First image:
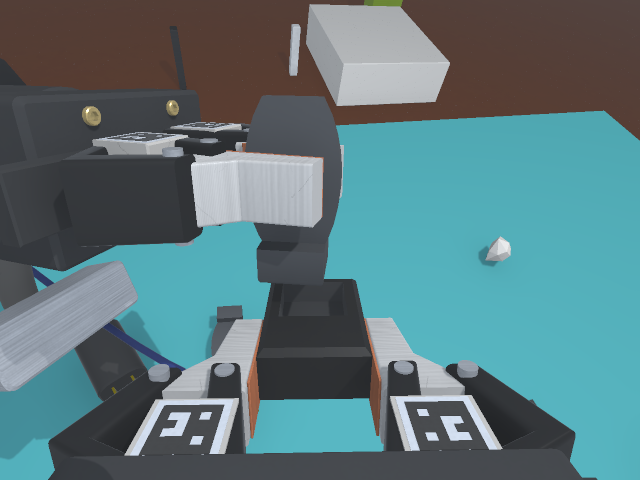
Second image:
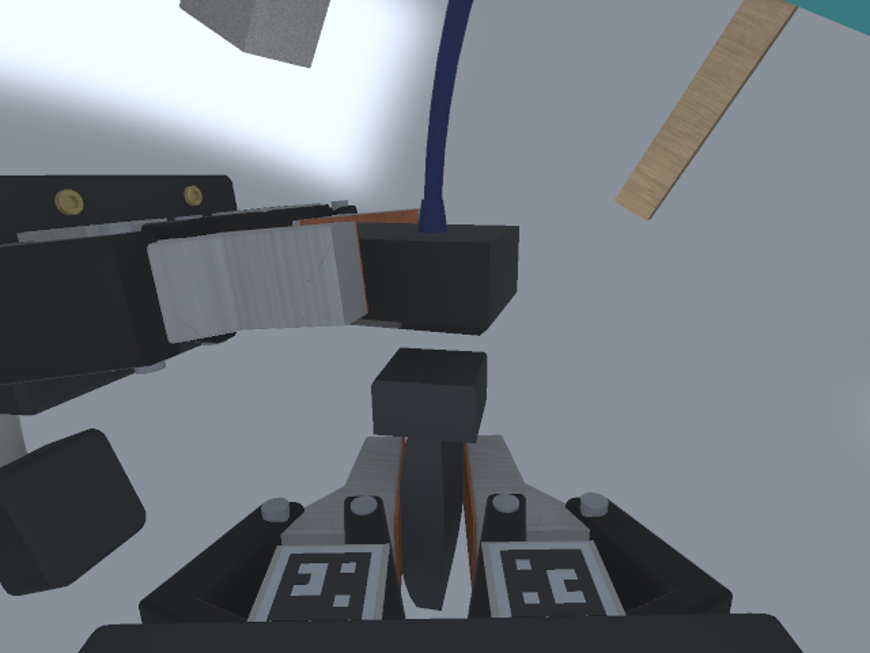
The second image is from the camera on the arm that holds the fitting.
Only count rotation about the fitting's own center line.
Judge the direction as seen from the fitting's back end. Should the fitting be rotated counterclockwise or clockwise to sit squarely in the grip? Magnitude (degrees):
12 degrees clockwise
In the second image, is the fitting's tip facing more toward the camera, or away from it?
Toward
